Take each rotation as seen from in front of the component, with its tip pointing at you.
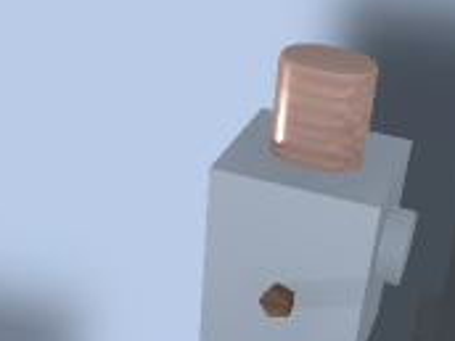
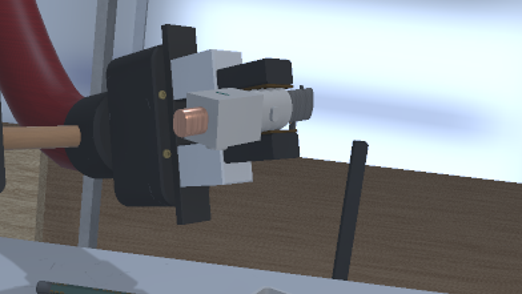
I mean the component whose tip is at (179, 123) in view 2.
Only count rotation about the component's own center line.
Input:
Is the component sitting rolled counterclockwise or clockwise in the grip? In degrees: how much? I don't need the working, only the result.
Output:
17 degrees clockwise
